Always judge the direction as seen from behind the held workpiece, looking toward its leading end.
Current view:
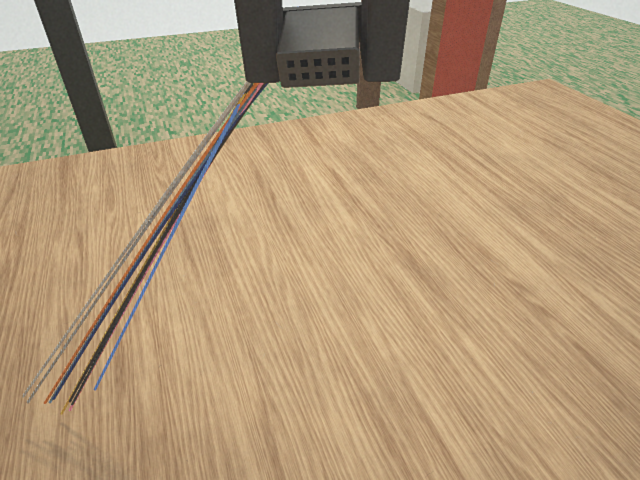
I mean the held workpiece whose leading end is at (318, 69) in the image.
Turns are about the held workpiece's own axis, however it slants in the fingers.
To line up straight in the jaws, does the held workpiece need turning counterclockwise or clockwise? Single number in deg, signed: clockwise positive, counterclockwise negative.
-5
